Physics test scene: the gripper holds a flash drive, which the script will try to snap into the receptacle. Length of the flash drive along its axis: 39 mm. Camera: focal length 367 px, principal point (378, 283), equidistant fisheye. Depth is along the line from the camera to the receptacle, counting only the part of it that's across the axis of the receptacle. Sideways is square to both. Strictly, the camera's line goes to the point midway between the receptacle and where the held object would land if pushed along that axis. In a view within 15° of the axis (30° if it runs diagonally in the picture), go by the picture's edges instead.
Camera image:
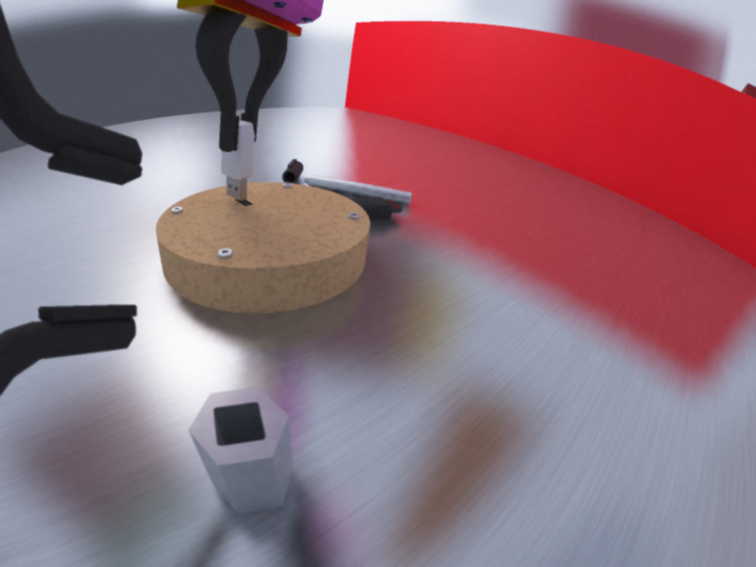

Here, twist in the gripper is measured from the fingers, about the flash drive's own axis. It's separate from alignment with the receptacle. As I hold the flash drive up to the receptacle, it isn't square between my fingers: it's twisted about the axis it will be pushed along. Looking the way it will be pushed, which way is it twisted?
Clockwise
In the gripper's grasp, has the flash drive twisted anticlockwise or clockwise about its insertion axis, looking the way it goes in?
Clockwise
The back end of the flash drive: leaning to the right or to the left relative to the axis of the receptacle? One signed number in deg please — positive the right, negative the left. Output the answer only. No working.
1
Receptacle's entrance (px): (243, 201)
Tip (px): (236, 196)
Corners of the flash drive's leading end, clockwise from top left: (226, 194), (233, 192), (247, 199), (240, 201)
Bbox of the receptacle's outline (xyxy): [234, 197, 253, 206]
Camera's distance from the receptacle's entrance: 19.4 cm
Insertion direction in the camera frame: [-0.13, 0.84, 0.52]
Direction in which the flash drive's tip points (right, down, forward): [-0.17, 0.82, 0.55]
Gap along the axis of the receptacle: 3 mm
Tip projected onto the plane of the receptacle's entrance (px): (236, 202)
